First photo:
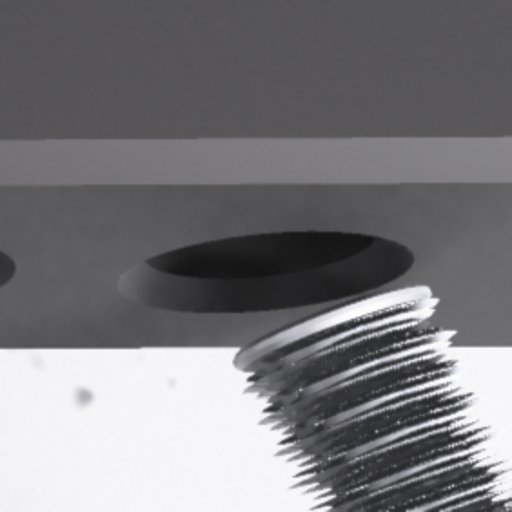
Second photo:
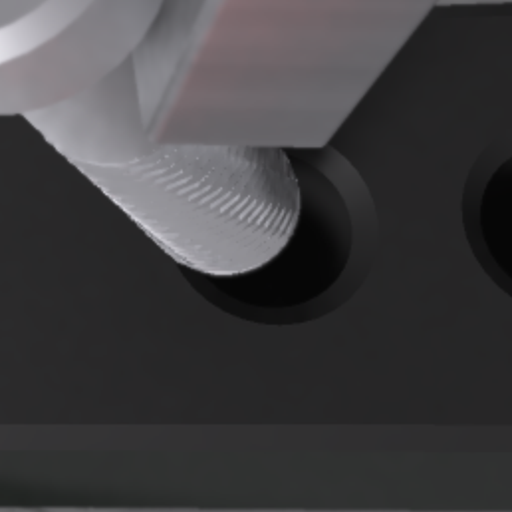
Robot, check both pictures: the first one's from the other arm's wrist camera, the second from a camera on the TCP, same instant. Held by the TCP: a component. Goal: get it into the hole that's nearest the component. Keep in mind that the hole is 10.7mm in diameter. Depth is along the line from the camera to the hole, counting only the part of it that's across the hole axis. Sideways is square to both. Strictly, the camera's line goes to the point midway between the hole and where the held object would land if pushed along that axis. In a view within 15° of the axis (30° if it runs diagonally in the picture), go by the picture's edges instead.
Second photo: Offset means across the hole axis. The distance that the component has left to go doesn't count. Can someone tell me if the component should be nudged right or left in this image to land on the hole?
It should be nudged right.

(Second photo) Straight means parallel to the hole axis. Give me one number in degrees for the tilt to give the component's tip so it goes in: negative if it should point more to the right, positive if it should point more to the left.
+15°
